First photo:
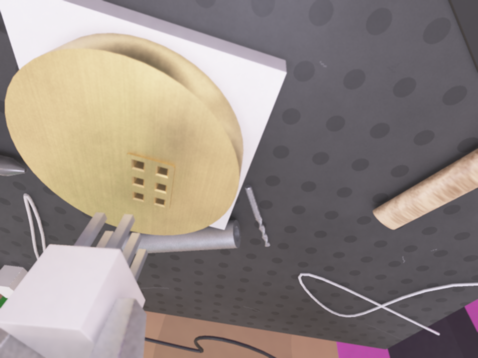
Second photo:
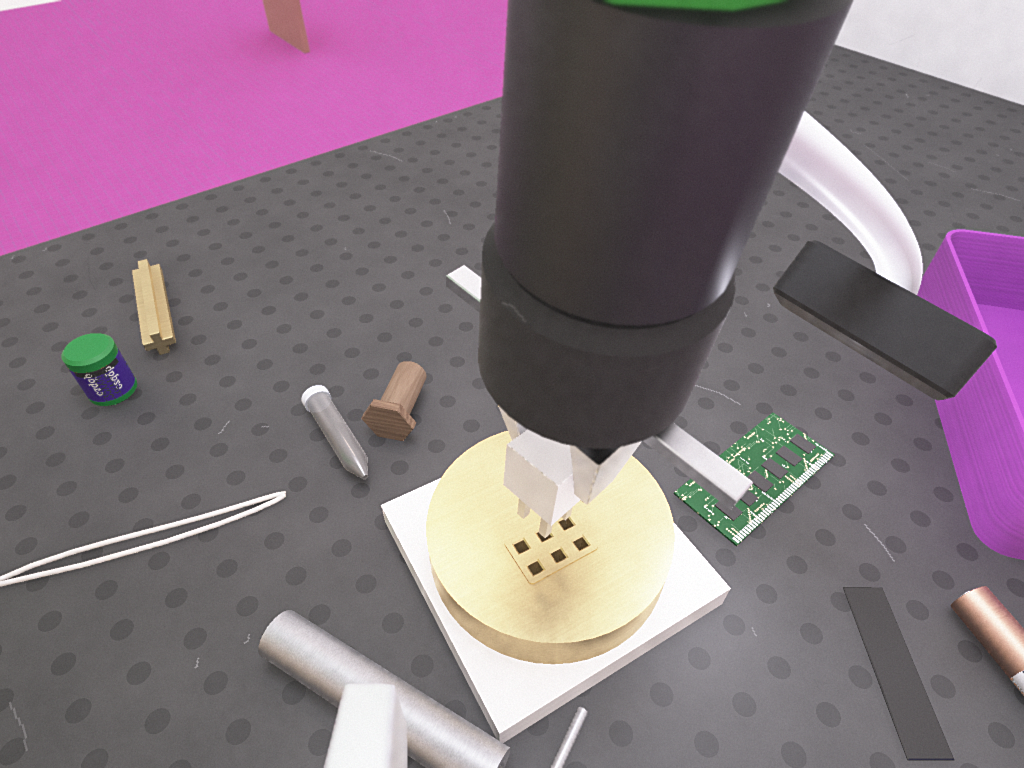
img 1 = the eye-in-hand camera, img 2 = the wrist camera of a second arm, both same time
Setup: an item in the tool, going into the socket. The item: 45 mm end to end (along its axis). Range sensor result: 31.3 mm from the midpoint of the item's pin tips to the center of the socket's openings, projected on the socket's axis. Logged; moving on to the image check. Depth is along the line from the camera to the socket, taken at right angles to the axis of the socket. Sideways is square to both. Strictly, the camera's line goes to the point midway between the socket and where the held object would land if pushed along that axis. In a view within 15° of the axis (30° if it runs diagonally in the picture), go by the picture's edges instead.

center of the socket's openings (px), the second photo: (551, 544)
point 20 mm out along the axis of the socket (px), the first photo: (134, 214)
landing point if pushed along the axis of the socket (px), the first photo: (149, 185)
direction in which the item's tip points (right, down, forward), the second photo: [-0.06, 0.70, 0.71]
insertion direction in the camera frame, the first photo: [0.11, -0.67, 0.73]
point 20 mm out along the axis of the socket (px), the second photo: (553, 520)
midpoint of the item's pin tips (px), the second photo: (553, 505)
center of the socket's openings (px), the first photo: (149, 185)
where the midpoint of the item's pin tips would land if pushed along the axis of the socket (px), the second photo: (549, 544)
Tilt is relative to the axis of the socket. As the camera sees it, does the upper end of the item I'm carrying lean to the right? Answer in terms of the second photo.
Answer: Yes
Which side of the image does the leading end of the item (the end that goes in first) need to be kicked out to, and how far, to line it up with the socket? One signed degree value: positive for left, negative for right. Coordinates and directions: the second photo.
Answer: -3°
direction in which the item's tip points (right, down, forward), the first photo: [0.08, -0.64, 0.76]
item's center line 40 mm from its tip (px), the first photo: (72, 333)
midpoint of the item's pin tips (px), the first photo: (123, 234)
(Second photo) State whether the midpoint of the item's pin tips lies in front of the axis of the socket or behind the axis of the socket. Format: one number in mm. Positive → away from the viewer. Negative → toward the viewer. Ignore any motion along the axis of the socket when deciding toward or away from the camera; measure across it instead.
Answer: -0.4
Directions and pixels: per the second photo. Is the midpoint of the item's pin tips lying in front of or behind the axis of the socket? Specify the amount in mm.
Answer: in front, 0.4 mm
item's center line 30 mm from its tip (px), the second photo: (562, 461)
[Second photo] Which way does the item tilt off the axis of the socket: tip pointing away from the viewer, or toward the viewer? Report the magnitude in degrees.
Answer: toward, 1°
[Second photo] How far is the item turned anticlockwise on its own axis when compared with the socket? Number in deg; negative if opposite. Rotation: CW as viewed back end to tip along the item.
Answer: +15
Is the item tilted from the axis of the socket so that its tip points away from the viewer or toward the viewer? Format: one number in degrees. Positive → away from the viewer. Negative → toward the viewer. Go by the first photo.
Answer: +3
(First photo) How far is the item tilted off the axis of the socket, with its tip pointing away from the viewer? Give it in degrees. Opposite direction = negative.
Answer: +3
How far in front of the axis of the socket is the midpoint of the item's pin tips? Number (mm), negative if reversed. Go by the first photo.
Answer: -0.6
